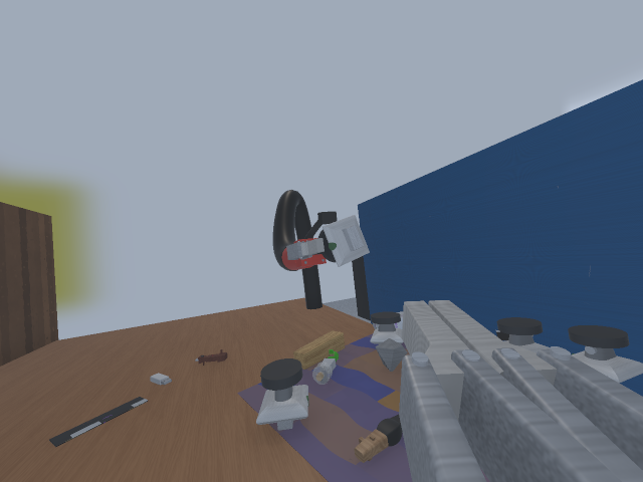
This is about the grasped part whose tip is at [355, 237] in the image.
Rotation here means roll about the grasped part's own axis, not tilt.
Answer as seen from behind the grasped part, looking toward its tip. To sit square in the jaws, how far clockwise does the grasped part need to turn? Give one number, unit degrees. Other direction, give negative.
-15
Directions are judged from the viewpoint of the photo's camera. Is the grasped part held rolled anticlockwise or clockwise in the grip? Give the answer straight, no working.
Anticlockwise
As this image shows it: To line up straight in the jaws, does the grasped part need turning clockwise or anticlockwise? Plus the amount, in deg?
15° clockwise
